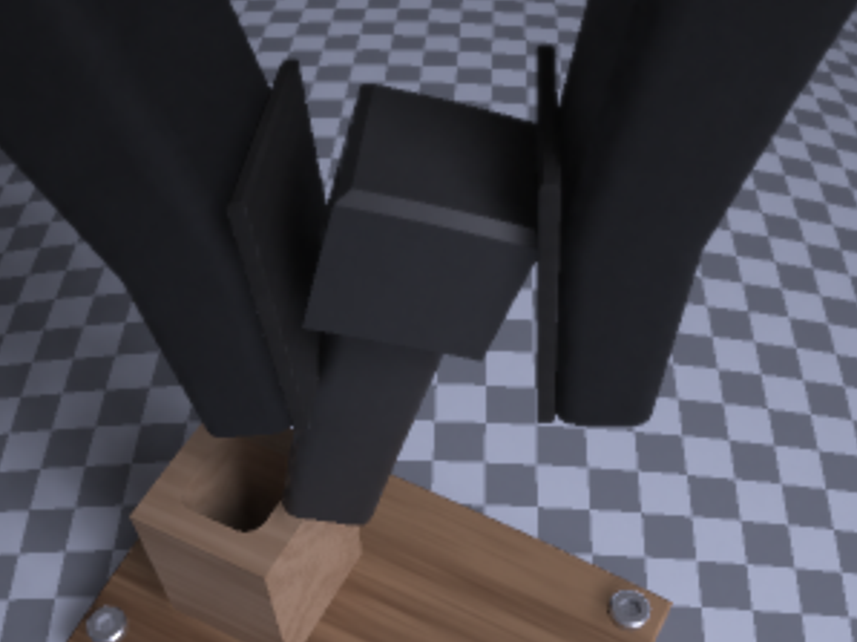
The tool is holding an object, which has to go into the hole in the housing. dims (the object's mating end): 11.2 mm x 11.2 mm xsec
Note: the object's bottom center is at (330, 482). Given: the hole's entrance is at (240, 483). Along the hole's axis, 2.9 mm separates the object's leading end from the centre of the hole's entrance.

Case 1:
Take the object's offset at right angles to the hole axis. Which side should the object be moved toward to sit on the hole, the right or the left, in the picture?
left

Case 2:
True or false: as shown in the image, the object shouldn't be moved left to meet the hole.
False

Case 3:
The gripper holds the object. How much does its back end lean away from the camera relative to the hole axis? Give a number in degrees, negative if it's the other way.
-8

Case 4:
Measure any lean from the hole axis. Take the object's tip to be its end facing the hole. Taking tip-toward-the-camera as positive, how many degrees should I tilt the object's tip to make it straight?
8 degrees

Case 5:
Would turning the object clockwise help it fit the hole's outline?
Yes.

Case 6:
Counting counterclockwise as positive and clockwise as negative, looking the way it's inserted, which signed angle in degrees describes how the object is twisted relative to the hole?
25°

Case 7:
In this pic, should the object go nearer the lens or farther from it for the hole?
Farther

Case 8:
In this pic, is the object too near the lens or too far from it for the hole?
Too near

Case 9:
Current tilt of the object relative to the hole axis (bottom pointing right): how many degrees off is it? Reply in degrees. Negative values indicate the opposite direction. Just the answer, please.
-12

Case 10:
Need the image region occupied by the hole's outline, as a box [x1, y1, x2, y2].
[173, 432, 307, 538]

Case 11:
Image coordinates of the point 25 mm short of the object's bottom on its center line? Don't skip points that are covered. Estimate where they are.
(371, 361)

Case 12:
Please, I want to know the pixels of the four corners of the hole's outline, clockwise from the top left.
(227, 432), (307, 464), (254, 538), (173, 502)

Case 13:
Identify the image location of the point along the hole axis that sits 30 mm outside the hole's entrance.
(197, 318)

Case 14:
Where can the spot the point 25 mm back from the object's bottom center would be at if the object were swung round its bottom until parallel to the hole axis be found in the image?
(313, 342)

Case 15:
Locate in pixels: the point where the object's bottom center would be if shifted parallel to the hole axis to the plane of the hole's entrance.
(332, 495)
